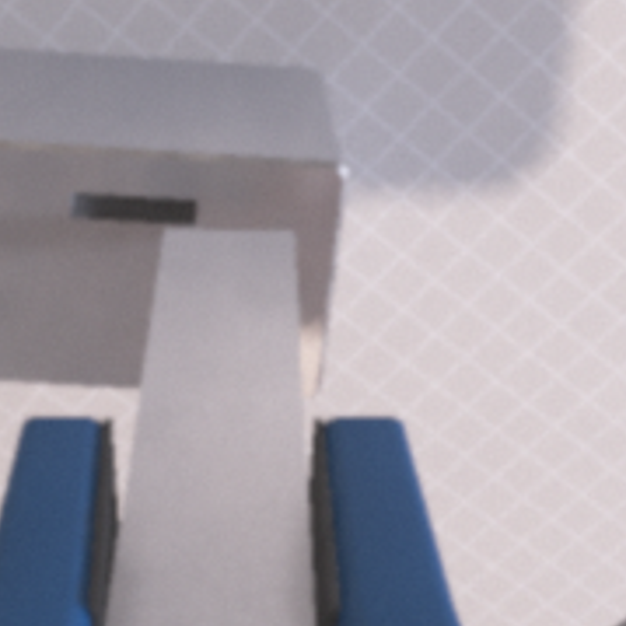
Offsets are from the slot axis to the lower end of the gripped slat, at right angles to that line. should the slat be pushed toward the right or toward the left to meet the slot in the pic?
toward the left

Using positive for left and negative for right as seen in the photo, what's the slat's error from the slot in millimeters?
-14.3 mm

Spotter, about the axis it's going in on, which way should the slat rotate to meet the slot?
Clockwise

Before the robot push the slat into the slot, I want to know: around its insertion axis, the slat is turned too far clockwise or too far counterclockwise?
Too far counterclockwise

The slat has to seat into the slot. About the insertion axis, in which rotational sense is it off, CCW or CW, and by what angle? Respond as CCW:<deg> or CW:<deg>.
CCW:4.0

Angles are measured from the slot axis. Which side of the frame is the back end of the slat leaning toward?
Left

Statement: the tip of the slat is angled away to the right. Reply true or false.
true
